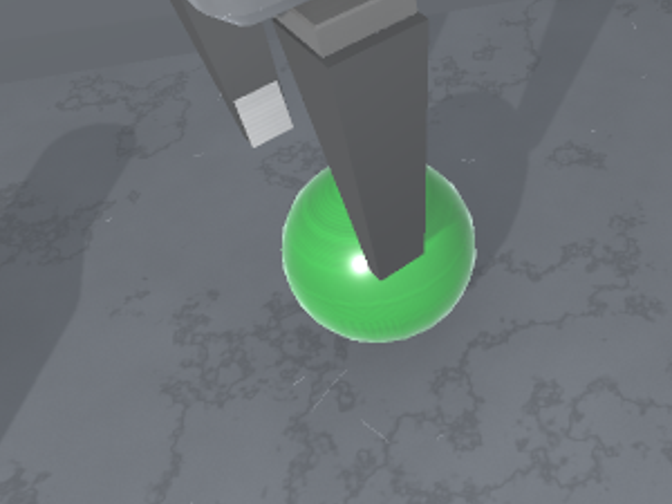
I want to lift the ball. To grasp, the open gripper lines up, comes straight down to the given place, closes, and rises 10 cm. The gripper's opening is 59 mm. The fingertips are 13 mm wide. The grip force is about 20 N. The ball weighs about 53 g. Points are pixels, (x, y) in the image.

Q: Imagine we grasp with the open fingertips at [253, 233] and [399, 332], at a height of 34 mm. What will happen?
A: It slips out as the fingers close.
